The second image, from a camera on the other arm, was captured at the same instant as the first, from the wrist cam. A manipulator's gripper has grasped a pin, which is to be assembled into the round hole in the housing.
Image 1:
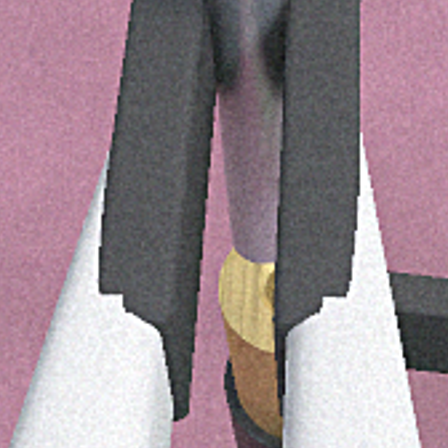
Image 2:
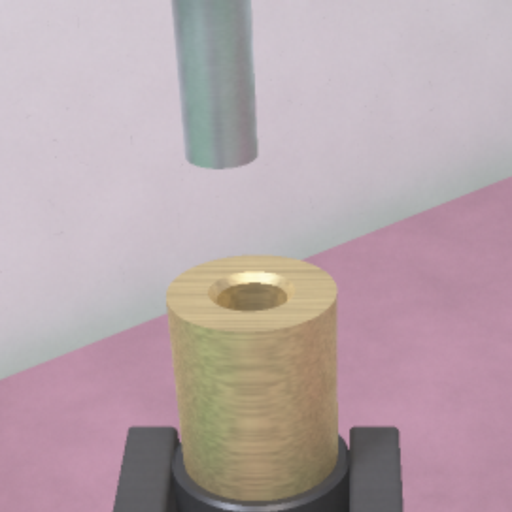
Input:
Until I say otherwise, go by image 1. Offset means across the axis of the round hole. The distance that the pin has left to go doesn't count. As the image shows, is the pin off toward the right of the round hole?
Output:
No
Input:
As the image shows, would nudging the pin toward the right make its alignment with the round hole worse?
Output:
No
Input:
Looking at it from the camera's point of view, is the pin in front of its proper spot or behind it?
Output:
front
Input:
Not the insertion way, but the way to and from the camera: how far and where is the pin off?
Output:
2.1 mm too close to the camera
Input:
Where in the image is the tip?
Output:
(266, 234)
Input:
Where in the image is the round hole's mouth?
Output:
(298, 283)
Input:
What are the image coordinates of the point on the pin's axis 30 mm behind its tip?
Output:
(253, 59)
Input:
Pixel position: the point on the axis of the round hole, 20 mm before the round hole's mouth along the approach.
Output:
(287, 187)
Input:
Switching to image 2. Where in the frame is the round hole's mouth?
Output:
(251, 290)
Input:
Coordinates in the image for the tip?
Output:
(221, 154)
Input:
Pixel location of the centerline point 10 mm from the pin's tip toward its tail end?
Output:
(215, 57)
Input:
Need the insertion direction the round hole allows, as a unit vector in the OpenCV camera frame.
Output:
[0.00, 0.81, 0.59]
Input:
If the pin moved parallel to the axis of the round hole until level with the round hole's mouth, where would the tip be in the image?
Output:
(230, 280)
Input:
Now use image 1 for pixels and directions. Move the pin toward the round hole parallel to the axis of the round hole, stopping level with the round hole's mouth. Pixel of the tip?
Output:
(275, 302)
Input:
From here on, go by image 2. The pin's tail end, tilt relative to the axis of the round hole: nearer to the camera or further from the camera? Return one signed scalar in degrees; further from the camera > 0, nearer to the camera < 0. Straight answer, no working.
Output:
-2
